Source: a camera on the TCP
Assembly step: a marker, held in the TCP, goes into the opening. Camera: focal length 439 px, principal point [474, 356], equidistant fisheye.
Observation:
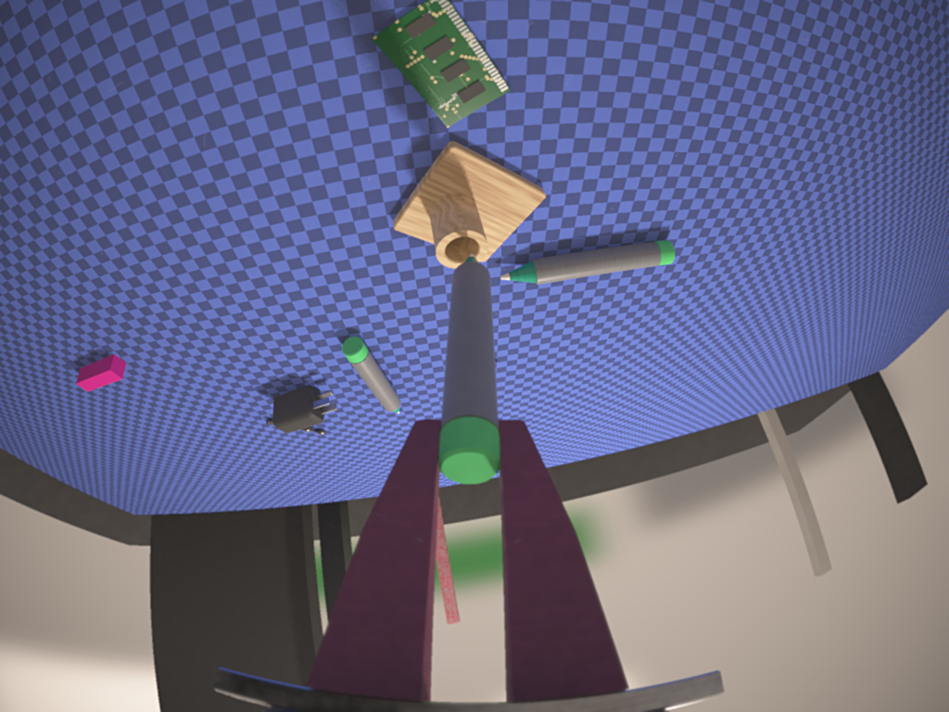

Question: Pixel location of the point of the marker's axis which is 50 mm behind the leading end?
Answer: [471, 310]
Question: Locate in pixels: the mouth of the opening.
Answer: [462, 250]
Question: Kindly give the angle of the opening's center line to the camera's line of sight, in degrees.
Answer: 45°
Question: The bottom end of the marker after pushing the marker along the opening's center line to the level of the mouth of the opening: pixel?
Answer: [469, 248]
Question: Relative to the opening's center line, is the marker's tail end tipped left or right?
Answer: Left
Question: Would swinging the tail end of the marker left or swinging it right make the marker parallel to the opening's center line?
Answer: Right
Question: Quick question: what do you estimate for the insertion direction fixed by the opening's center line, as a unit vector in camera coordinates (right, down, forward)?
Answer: [-0.18, -0.83, 0.52]
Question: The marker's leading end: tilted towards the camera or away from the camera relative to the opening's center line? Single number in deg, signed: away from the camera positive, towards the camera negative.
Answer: 19
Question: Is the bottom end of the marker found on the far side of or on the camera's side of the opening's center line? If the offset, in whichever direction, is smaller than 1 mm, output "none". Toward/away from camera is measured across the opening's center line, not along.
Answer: none
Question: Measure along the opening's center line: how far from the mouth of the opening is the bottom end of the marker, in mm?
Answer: 6 mm
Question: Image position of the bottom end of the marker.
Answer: [471, 255]
